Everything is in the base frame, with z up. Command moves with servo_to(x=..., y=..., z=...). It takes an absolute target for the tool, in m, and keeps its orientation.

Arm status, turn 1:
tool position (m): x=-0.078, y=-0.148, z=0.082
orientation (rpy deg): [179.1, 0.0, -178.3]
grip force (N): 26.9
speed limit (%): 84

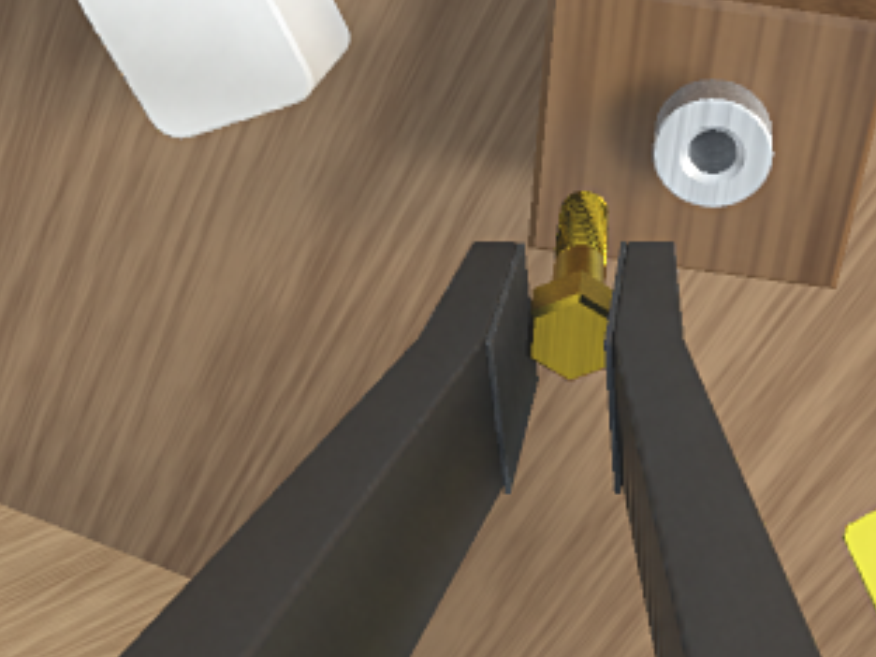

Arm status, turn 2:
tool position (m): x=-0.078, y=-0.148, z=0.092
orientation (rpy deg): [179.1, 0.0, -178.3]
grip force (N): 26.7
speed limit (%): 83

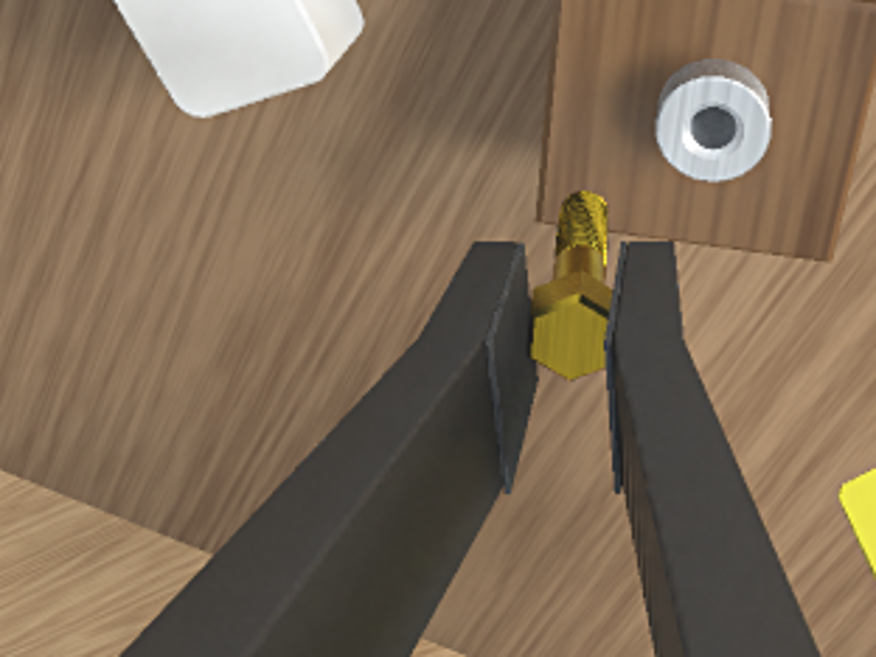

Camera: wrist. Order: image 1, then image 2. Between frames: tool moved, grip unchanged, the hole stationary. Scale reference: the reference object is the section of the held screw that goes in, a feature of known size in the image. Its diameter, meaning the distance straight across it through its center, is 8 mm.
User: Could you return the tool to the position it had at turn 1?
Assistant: servo_to(x=-0.078, y=-0.148, z=0.082)
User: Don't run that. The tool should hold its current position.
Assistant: servo_to(x=-0.078, y=-0.148, z=0.092)
